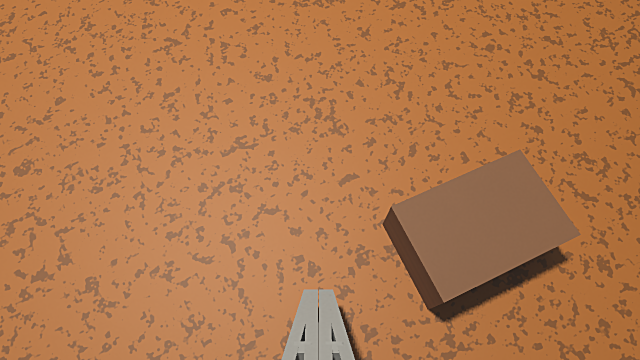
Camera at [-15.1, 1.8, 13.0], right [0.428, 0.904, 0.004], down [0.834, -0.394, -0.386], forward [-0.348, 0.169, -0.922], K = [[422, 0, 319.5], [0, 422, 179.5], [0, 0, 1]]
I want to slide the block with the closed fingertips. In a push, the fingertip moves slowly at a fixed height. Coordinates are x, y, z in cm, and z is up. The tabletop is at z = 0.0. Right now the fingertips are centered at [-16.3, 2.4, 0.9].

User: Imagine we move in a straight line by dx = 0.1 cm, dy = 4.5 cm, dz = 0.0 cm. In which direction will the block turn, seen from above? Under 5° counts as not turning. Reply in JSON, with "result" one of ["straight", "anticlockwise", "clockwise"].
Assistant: {"result": "straight"}

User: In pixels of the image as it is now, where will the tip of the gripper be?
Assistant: [456, 236]

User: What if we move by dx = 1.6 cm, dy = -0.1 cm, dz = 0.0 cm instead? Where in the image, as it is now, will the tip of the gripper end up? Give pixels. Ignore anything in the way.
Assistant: [340, 359]
